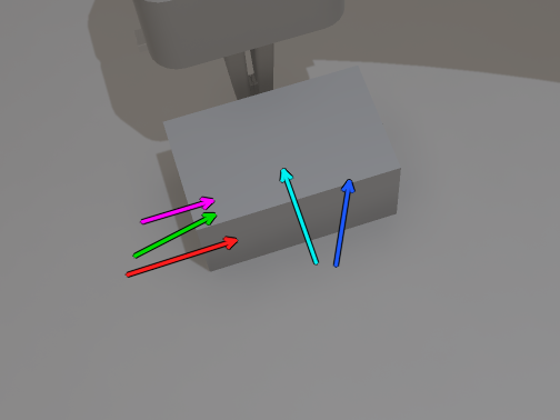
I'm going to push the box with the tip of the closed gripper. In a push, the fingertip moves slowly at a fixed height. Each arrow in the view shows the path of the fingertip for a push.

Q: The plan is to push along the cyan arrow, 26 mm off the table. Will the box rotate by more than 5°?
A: No.

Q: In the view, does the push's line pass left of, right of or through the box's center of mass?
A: Through it

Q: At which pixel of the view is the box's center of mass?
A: [283, 169]

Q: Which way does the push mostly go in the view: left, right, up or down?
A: up

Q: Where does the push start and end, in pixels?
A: From [316, 262] to [283, 170]
